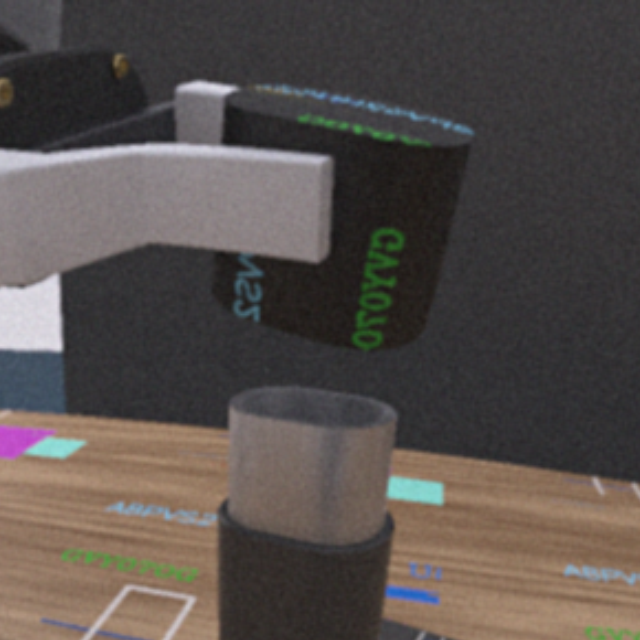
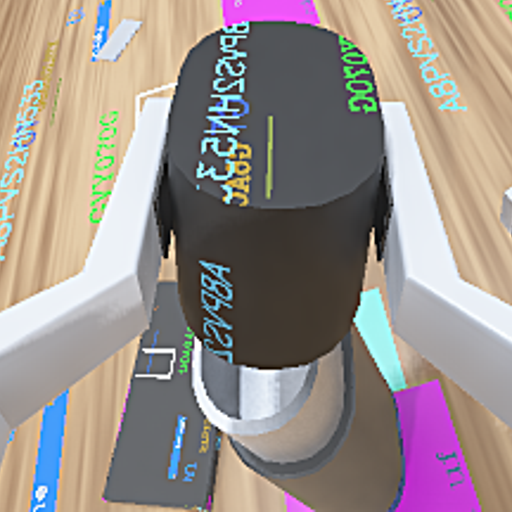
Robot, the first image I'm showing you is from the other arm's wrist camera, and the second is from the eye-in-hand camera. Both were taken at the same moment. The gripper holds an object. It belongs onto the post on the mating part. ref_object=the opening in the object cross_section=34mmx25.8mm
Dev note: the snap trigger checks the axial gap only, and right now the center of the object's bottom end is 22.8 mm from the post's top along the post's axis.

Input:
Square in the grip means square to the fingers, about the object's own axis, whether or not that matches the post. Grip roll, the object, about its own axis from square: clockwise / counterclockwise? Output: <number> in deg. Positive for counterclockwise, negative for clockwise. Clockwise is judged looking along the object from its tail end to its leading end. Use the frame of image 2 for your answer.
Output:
0

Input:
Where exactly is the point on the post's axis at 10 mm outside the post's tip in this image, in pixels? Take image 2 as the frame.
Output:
[239, 304]

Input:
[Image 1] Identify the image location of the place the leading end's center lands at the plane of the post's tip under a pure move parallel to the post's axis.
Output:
[313, 421]

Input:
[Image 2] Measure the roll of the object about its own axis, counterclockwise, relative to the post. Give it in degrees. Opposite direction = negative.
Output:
1

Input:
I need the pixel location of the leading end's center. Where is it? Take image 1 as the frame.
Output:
[320, 297]

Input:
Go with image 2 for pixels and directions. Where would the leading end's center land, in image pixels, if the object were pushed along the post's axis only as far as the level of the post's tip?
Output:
[303, 297]

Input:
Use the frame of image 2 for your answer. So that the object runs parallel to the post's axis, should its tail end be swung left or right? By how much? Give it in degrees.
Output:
left, 17 degrees

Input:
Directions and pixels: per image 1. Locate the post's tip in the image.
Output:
[312, 406]

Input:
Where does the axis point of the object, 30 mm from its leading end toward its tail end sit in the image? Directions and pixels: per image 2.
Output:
[276, 114]

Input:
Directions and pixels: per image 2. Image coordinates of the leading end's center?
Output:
[271, 246]

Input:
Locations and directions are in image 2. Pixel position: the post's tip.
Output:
[255, 323]

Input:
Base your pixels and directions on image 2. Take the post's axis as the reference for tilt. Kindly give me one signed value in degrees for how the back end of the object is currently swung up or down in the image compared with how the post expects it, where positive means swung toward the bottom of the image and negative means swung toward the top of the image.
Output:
-12°

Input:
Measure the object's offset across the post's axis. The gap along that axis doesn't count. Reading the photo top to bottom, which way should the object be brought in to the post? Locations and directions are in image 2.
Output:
Toward the bottom

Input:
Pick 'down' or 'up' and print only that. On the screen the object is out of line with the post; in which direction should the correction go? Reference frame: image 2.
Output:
down

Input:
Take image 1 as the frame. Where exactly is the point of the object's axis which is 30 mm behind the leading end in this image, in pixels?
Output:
[345, 132]
